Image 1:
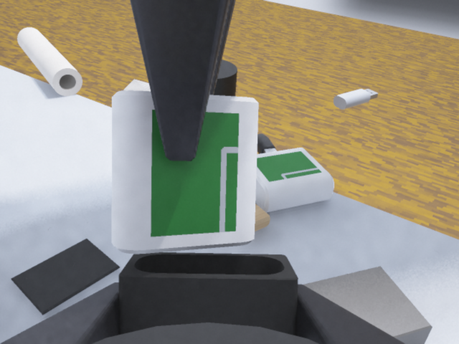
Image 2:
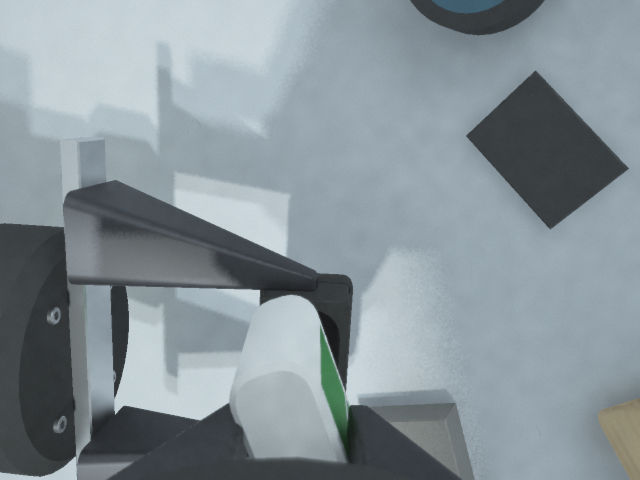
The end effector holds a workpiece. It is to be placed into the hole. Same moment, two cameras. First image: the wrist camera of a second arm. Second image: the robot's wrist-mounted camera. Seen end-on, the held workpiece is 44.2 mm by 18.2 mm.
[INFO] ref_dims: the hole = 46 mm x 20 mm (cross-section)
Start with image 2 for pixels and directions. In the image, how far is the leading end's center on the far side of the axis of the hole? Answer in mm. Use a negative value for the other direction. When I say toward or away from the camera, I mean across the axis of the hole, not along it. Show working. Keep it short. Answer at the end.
Image 2: leading end at (303, 370), hole at (301, 386)
Image 1: leading end at (185, 243), hole at (209, 263)
Let g be the gap along the axis, d the offset away from image 2's camera, and s the offset to the right in image 2
s ≈ 0.2 mm
In image 2 it looks -4.2 mm out along the axis: 0.43 g + 0.9 d = -4.2
In image 1 it looks 6.1 mm out along the axis: 0.96 g + 0.29 s = 6.1
Solving: g = 6.3 mm, d = -7.7 mm
Answer: -7.7
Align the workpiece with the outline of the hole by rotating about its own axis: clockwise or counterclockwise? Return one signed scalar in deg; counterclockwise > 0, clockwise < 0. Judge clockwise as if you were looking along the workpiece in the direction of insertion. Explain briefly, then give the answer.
Across its leading end, its midline runs from (276, 378) to (329, 361)
Matched to the hole, that would run from (274, 369) to (331, 371)
So it's rolled about 22° counterclockwise
Answer: -22
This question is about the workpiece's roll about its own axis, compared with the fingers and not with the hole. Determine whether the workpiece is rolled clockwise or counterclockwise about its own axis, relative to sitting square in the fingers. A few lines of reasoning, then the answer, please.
Across its leading end, its midline runs from (276, 378) to (329, 361)
Square in the fingers, that would run from (274, 369) to (331, 371)
So it's rolled about 22° counterclockwise
Answer: counterclockwise
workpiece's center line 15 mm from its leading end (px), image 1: (186, 195)
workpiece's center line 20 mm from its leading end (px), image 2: (301, 405)
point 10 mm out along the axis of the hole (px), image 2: (300, 402)
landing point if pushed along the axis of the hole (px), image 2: (303, 360)
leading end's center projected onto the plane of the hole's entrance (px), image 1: (185, 263)
